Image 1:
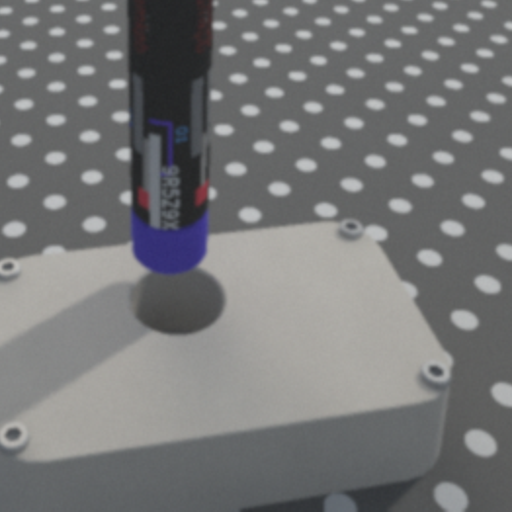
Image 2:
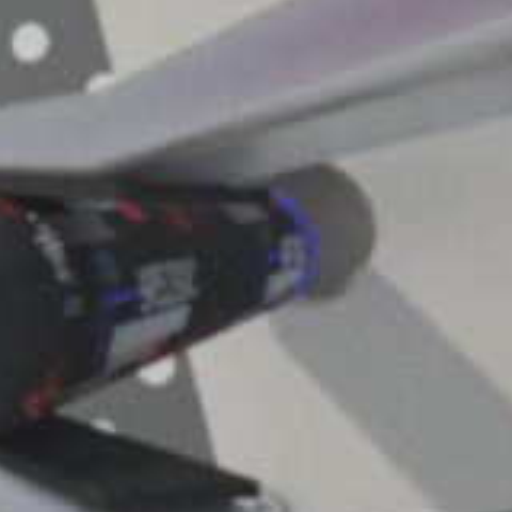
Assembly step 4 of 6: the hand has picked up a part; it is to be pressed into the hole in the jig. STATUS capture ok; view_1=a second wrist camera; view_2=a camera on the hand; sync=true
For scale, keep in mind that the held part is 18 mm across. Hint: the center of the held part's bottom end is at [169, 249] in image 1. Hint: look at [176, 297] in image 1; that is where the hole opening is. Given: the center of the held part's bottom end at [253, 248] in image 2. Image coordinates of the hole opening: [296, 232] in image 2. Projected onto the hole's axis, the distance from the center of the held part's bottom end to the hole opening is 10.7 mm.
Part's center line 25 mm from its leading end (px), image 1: [169, 163]
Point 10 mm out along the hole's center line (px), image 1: [177, 263]
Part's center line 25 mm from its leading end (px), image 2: [218, 256]
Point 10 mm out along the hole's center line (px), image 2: [280, 234]
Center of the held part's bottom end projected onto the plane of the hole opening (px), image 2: [271, 246]
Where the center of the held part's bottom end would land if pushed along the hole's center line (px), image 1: [169, 285]
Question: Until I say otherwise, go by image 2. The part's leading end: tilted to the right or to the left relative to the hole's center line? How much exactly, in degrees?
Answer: Left, 3.8 degrees
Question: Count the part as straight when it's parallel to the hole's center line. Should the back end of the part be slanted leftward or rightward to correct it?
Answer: It should be slanted leftward.
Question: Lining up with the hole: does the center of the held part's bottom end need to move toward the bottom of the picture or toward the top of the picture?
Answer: Up
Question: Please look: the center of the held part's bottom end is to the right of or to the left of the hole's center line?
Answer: Left
